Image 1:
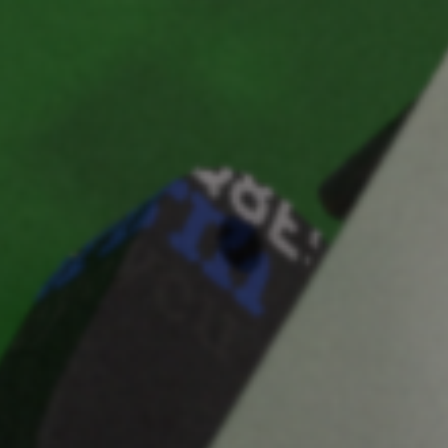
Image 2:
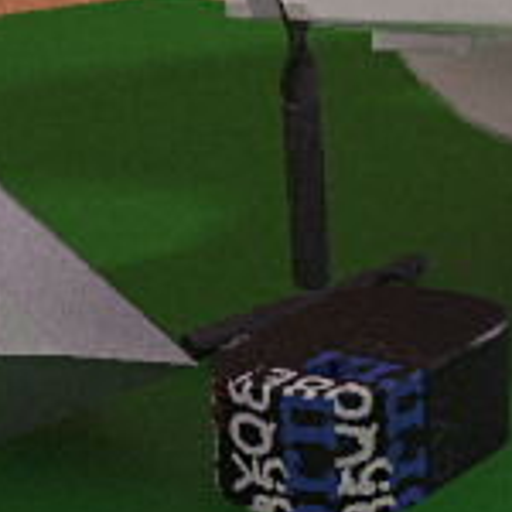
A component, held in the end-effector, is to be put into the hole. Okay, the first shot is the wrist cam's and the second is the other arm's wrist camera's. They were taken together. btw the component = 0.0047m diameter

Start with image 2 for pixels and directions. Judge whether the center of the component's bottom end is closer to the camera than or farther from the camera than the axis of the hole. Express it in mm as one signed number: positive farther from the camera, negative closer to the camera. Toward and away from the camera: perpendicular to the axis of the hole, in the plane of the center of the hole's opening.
+1.1
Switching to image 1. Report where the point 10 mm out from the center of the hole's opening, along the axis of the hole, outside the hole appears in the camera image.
[307, 197]
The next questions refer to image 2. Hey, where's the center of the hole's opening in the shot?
[331, 370]
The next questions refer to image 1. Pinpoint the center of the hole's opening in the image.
[240, 243]
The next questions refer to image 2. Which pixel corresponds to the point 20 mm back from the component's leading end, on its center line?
[302, 134]
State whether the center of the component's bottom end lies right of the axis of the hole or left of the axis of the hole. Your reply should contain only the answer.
Left
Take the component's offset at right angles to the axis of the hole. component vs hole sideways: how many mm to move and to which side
2.0 mm, right
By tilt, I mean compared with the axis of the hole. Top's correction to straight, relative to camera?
8° away from the camera.
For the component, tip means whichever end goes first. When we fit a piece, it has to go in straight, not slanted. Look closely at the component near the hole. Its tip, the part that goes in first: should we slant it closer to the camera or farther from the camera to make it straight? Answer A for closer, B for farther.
A
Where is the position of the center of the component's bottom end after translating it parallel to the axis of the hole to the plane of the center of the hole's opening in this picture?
[315, 367]
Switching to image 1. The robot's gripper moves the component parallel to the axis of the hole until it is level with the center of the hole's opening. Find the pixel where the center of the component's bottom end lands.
[257, 255]
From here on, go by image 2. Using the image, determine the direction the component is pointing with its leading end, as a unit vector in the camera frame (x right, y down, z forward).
[0.03, 0.91, 0.40]
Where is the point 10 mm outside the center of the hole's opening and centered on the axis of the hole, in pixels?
[328, 295]
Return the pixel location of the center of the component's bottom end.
[311, 283]
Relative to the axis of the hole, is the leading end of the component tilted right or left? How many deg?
1° right
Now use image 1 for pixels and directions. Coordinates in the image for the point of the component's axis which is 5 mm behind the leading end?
[366, 173]
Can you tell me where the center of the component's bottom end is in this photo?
[333, 203]
